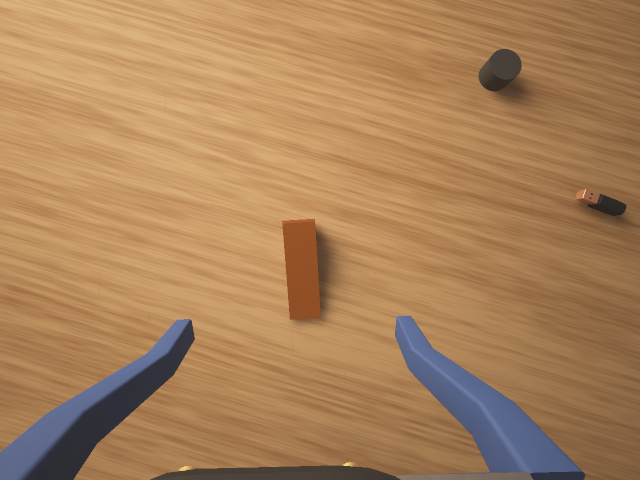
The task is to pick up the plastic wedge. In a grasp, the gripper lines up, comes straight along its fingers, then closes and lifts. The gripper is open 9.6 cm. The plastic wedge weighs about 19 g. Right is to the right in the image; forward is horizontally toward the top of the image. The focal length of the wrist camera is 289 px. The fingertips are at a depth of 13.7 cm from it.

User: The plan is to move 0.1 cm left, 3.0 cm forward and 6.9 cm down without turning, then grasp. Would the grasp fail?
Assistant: Yes.
